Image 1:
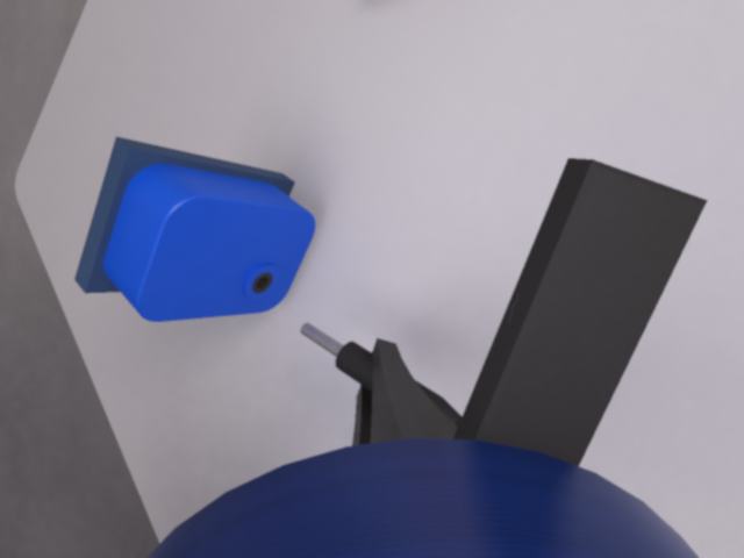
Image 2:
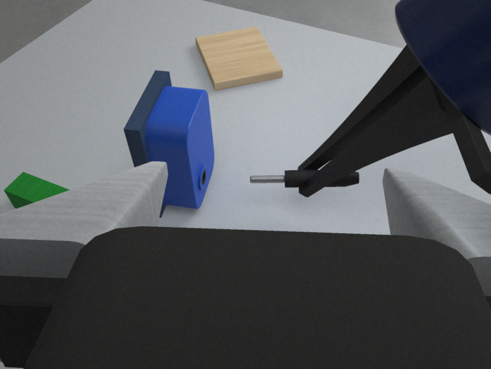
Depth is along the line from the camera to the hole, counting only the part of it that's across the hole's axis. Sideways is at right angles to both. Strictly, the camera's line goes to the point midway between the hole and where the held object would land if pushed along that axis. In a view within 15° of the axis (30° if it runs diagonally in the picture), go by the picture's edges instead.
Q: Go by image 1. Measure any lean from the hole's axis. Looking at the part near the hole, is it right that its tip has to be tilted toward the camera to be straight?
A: Yes
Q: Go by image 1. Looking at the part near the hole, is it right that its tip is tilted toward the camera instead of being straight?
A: No
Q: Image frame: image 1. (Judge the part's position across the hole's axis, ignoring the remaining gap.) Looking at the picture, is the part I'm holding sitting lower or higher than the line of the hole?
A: lower
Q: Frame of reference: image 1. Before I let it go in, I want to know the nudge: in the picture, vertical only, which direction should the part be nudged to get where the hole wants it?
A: Up
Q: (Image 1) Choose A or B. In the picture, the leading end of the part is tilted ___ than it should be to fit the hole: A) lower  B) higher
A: A
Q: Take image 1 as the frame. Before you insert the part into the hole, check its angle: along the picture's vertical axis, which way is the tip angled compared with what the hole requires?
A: Down
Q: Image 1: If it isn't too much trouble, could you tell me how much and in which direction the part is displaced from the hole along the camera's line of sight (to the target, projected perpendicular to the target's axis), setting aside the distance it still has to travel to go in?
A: 2.6 mm toward the camera
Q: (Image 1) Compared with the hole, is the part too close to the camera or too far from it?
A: Too close
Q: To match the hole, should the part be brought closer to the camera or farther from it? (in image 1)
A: Farther
